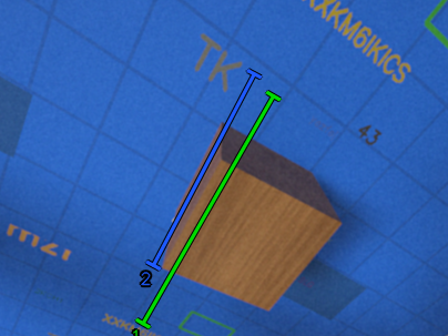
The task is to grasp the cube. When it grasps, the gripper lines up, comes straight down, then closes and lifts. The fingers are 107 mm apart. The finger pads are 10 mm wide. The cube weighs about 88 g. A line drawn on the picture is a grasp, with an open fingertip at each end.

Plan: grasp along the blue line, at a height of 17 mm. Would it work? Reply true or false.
true
